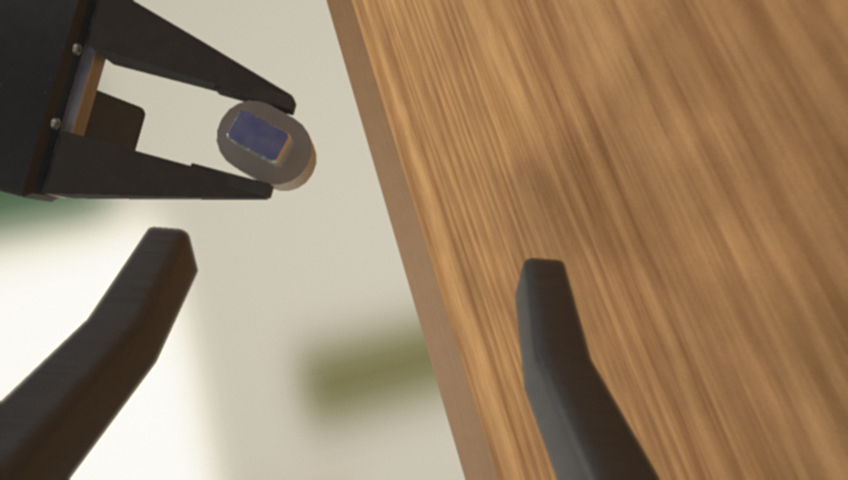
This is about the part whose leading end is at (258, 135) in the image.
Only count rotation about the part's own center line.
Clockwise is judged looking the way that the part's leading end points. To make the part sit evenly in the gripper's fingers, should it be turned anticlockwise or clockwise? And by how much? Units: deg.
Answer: 13° clockwise
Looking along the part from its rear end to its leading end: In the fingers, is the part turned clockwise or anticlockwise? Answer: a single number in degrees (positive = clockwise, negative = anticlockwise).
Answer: -13
